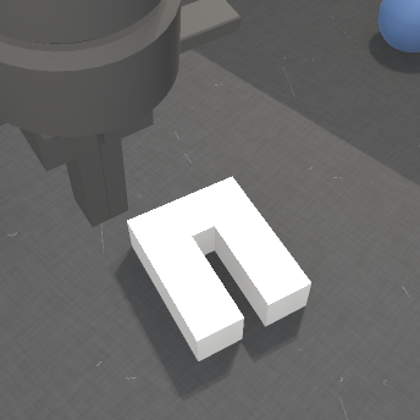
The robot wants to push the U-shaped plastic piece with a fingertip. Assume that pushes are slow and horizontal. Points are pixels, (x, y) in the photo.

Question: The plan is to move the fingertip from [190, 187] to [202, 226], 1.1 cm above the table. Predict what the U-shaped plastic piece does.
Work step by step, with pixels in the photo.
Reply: In the photo, it goes mostly down.
The center of mass is at [214, 260].
The push's line passes through the center of mass.
Pushing down, through the center of mass, slides it with almost no turn.
Answer: It slides along with almost no turn.
